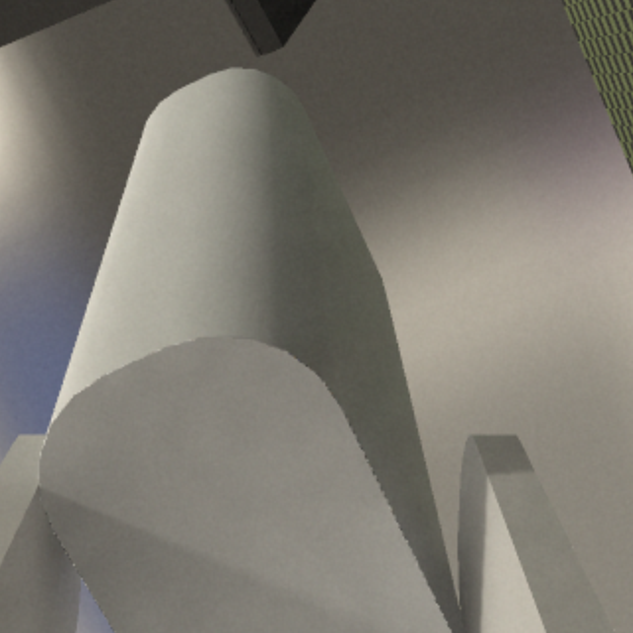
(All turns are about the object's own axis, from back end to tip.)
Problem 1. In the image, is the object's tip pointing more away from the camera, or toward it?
Away
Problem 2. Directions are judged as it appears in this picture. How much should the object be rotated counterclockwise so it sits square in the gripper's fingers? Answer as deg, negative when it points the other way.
-25
